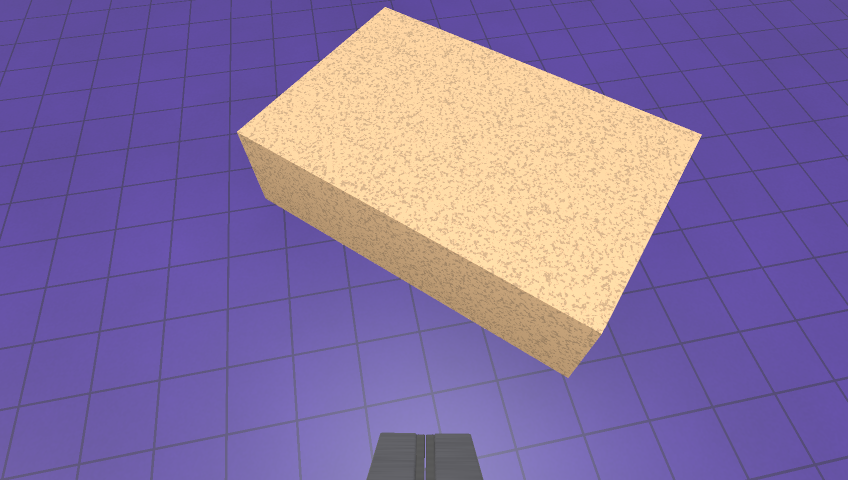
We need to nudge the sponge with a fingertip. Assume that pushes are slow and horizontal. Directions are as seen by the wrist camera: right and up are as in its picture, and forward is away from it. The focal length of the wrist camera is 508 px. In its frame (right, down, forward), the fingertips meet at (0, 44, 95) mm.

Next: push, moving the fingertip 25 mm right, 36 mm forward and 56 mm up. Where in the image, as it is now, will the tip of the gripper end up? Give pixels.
(523, 191)

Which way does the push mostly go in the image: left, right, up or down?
up

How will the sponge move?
It slides, and turns counterclockwise by about 25° (seen from above).

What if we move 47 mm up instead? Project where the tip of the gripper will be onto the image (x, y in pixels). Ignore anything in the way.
(425, 221)
